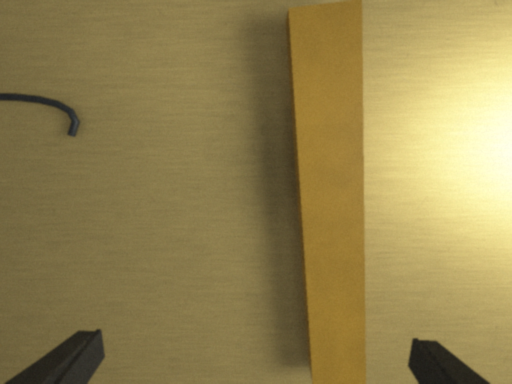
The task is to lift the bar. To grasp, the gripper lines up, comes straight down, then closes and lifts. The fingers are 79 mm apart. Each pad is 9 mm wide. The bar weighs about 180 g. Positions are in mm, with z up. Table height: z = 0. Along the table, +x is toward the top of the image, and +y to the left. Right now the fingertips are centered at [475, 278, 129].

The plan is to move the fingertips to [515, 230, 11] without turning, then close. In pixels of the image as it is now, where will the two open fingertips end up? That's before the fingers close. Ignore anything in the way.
[273, 147] and [398, 150]

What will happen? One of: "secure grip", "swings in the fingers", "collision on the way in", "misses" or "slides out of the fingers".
secure grip

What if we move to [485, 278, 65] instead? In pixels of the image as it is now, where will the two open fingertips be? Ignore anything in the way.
[174, 220] and [341, 224]

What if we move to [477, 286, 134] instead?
[59, 350] and [389, 359]

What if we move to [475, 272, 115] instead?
[147, 309] and [405, 316]

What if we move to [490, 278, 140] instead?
[64, 319] and [448, 330]

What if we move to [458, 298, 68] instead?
[135, 275] and [297, 279]
